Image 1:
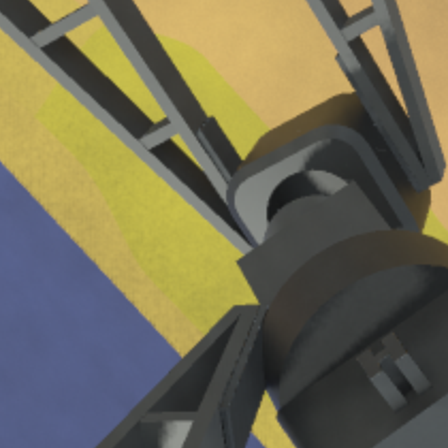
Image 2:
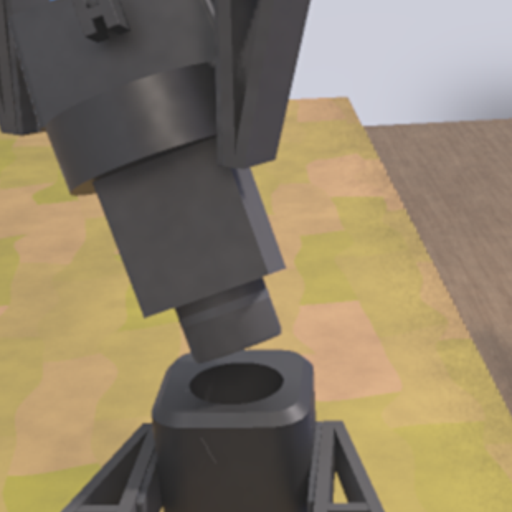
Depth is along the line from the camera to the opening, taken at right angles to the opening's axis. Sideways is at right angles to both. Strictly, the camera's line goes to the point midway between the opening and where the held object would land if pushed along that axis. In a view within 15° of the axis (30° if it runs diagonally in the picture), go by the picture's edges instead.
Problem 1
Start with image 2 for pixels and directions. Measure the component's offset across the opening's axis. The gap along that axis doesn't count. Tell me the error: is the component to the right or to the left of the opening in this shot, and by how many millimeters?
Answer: To the right, 0.8 millimeters
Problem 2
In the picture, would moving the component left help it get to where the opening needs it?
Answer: Yes
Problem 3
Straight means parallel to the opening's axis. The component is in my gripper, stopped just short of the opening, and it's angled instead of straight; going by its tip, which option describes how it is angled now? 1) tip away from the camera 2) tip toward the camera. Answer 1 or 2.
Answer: 2
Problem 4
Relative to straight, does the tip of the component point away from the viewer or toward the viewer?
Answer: toward
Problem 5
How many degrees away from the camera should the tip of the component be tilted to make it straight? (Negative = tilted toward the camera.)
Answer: 21.7°
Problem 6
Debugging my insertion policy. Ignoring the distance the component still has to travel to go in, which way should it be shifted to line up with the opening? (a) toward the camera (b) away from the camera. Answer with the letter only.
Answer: a
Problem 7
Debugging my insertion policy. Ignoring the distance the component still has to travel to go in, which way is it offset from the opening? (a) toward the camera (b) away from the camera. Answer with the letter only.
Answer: b
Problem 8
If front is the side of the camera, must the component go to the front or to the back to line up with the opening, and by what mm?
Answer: To the front, 1.2 mm.
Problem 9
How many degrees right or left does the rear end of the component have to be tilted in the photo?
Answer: 15.8° right.
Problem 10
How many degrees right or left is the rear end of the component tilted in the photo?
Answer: 15.8° left.
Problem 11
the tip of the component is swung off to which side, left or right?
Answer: right
